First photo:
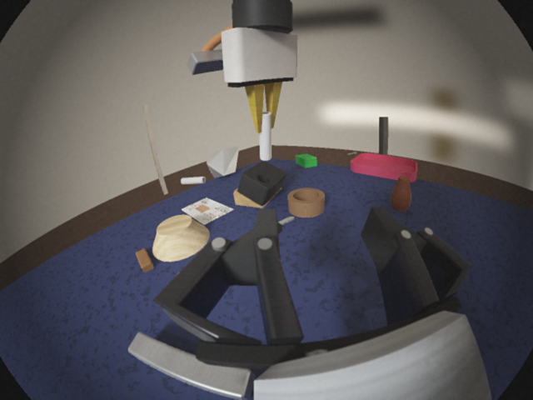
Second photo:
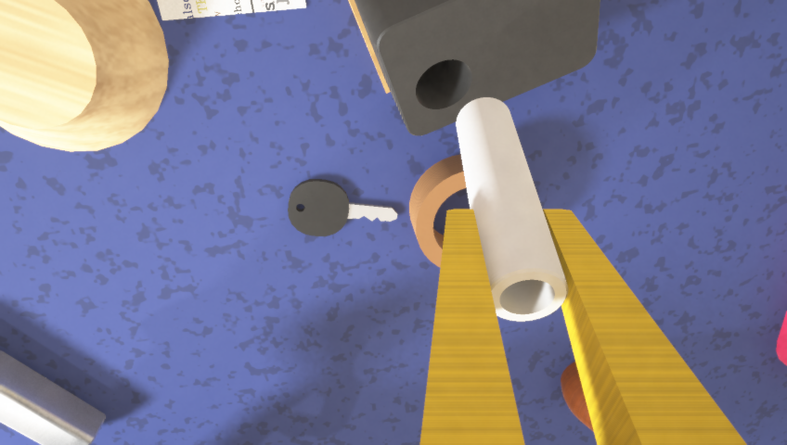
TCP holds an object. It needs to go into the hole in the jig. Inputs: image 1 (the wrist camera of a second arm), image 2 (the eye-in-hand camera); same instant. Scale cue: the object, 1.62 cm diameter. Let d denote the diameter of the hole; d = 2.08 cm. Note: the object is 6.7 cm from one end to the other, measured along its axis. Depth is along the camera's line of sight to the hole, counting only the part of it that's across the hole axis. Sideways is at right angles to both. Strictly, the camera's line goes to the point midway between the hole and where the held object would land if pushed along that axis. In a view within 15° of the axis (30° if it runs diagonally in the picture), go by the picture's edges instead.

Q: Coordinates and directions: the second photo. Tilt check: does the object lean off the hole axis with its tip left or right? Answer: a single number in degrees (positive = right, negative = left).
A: +9
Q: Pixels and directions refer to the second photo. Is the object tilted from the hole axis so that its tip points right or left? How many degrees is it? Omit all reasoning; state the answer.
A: 9 deg right
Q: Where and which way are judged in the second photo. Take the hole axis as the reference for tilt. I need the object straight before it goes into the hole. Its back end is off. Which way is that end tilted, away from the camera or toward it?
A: Toward the camera.
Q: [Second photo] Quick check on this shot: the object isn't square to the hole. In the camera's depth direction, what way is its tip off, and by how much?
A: Away from the camera, 18°
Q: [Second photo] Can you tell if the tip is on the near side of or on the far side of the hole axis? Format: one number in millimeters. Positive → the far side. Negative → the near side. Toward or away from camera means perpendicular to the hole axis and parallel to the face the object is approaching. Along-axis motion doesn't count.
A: -8.2
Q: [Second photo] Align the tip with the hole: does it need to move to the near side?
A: no
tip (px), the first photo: (265, 157)
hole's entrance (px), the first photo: (263, 178)
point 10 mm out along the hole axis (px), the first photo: (265, 173)
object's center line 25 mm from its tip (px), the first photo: (265, 142)
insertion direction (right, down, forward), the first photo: [-0.31, 0.75, 0.58]
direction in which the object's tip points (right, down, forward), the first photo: [0.02, 0.75, 0.66]
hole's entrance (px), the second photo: (444, 85)
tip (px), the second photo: (483, 122)
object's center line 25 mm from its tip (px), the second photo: (495, 172)
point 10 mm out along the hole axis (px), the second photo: (453, 103)
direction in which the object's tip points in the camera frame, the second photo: [0.00, -0.67, 0.74]
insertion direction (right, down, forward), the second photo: [-0.28, -0.77, 0.58]
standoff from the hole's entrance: 30.9 mm
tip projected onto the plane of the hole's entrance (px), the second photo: (448, 61)
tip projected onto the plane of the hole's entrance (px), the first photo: (259, 175)
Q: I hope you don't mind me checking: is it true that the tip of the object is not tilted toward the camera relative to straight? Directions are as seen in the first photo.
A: Yes
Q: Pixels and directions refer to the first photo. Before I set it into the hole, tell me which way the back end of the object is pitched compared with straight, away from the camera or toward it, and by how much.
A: Toward the camera by 7°
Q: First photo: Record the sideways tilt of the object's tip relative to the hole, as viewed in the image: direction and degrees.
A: Right, 18°
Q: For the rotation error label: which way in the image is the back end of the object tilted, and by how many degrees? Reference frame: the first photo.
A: Left, 18°
